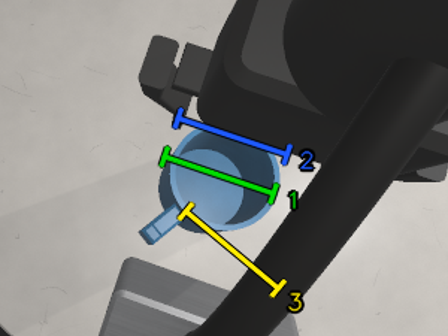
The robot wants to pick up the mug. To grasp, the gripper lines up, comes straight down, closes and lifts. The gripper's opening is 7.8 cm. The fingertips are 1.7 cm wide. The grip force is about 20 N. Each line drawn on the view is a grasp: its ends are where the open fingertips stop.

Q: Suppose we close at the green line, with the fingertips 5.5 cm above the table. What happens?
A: It's held firmly, and lifts cleanly.
